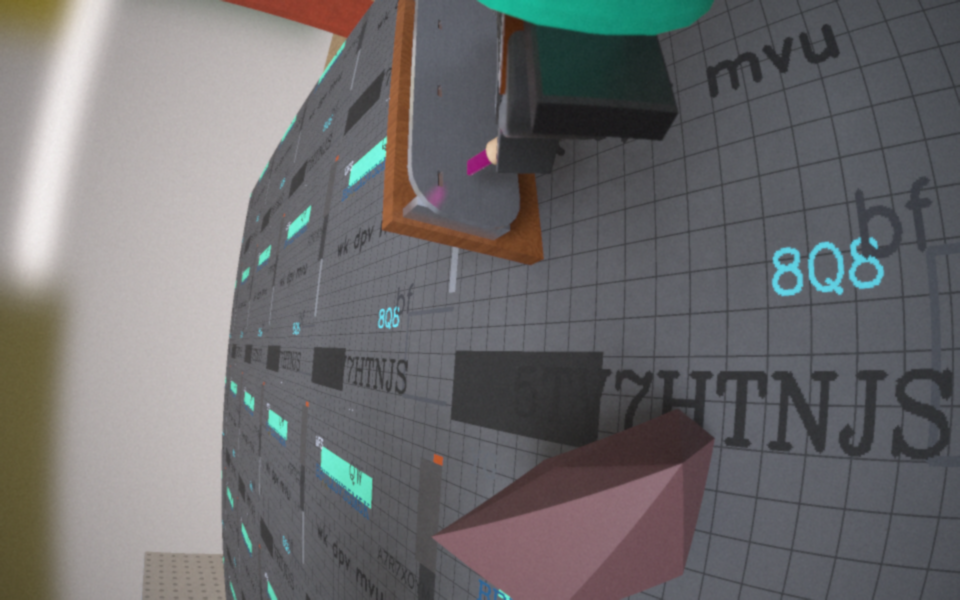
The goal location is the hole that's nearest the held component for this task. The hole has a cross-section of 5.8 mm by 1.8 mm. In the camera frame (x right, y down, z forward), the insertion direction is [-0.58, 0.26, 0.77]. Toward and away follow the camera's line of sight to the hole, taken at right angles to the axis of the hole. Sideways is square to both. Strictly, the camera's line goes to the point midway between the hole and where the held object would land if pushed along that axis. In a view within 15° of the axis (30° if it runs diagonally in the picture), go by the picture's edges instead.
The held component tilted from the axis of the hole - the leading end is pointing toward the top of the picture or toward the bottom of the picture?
up
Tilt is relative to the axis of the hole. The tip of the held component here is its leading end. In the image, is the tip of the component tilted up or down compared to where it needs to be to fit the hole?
up
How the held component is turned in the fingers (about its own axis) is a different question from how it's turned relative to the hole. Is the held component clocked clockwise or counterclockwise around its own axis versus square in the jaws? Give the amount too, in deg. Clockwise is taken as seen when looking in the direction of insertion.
0°
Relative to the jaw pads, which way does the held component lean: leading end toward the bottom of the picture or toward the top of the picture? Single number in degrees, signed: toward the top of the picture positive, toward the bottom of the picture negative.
0
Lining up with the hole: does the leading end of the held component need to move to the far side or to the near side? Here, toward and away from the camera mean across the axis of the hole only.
near side
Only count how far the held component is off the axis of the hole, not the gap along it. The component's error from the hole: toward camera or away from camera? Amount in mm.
Away from camera, 5.1 mm.
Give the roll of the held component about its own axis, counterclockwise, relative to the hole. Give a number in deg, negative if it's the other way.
0
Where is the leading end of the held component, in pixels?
(468, 168)
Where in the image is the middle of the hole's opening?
(440, 178)
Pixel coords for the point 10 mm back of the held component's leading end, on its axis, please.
(490, 154)
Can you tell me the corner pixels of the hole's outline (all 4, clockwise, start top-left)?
(437, 169), (442, 171), (443, 187), (437, 185)
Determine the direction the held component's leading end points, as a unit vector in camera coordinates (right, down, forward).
[-0.64, 0.19, 0.74]
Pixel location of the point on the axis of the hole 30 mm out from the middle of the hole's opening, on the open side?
(500, 127)
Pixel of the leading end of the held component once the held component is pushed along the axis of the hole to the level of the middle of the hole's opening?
(456, 178)
